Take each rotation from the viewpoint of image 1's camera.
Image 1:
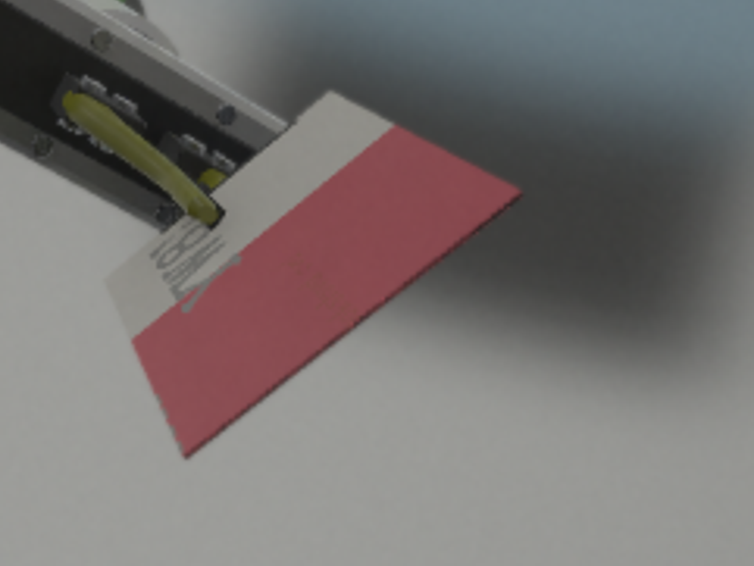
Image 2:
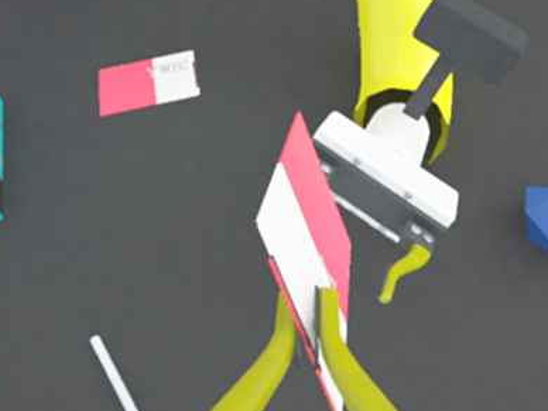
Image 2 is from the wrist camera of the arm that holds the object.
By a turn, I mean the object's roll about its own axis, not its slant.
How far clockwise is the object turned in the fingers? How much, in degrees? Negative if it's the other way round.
20
